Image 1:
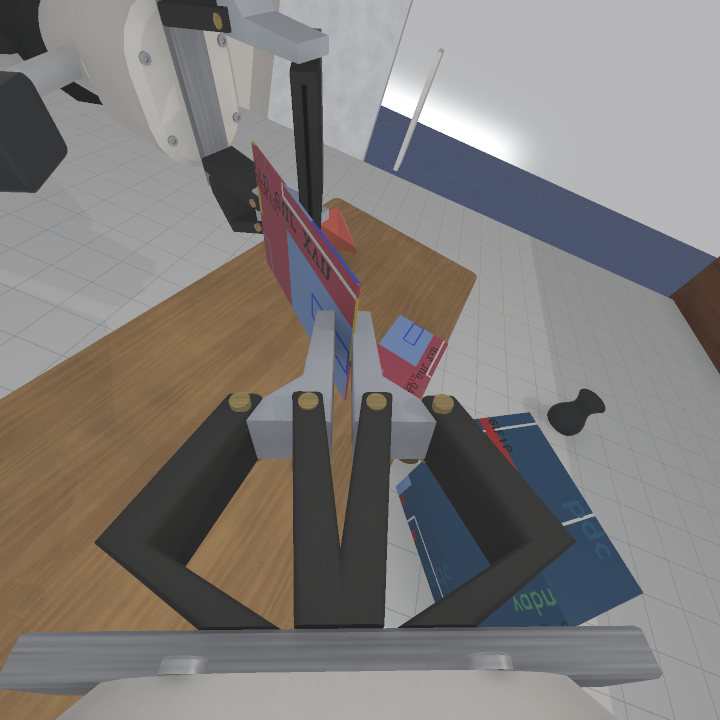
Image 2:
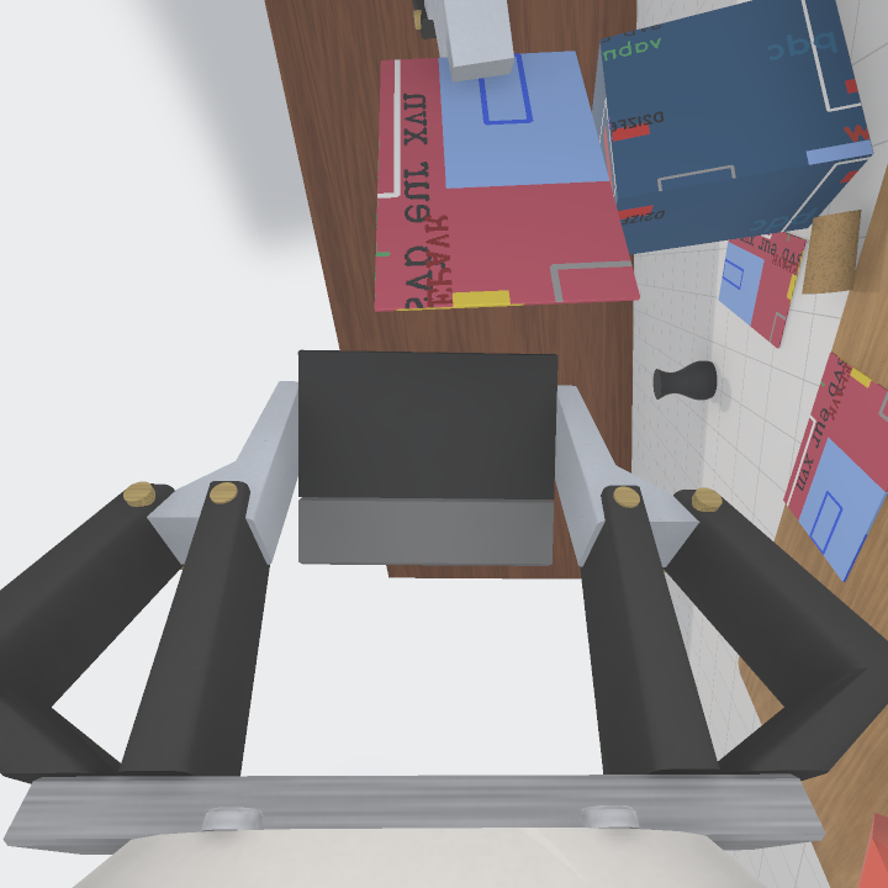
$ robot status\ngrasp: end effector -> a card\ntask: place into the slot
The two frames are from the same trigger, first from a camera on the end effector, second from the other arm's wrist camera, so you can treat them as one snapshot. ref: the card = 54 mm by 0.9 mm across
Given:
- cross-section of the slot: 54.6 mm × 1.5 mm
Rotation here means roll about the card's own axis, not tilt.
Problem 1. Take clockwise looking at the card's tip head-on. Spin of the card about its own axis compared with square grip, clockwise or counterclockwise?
counterclockwise
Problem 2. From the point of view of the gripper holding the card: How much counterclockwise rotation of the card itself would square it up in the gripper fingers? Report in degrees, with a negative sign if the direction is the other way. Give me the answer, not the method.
3.2
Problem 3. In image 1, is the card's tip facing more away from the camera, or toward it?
away
